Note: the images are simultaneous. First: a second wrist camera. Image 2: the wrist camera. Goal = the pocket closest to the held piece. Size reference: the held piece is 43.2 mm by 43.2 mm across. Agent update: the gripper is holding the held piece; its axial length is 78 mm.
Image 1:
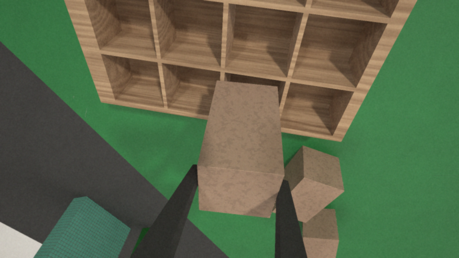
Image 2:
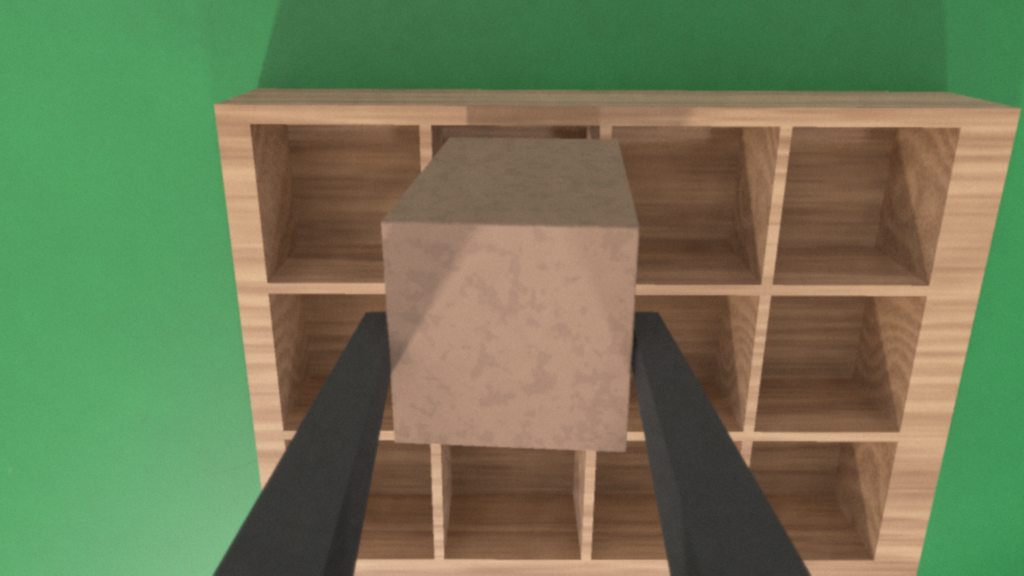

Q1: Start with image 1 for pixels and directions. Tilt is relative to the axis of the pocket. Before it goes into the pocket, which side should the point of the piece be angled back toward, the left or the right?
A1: It should be angled back toward the right.
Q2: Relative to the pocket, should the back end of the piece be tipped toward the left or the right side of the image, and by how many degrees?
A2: Toward the left side, 5 degrees
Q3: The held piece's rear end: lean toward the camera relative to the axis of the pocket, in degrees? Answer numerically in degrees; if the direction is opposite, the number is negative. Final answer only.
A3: 1
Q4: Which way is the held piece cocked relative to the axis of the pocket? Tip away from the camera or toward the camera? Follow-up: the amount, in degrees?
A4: Away, 1°
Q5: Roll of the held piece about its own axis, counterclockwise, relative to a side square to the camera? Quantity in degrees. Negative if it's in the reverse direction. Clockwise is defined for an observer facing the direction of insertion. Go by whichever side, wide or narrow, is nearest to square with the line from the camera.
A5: -2
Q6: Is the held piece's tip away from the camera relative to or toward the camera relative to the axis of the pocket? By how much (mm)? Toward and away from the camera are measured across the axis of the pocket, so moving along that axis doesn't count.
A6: Toward, 0.5 mm
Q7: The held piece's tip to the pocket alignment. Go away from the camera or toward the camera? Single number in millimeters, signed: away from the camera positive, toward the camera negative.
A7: 0.5
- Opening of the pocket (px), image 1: (251, 101)
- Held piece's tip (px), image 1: (244, 107)
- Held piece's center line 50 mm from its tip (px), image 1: (240, 156)
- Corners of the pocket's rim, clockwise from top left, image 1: (224, 72), (286, 81), (274, 126), (222, 117)
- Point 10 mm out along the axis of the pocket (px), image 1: (249, 109)
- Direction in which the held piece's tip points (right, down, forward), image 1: [0.09, -0.68, 0.73]
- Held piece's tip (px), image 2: (532, 219)
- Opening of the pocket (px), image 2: (515, 207)
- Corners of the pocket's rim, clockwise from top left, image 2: (431, 124), (600, 125), (593, 284), (435, 283)
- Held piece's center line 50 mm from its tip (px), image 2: (519, 286)
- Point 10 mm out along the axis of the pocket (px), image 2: (515, 217)
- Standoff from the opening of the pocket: 9.4 mm
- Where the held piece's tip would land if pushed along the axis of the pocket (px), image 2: (531, 210)
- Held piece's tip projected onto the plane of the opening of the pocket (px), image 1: (245, 99)
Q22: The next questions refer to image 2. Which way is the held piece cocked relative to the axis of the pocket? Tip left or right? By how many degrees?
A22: Right, 5°
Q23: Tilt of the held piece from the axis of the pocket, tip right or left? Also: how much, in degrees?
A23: Right, 5°
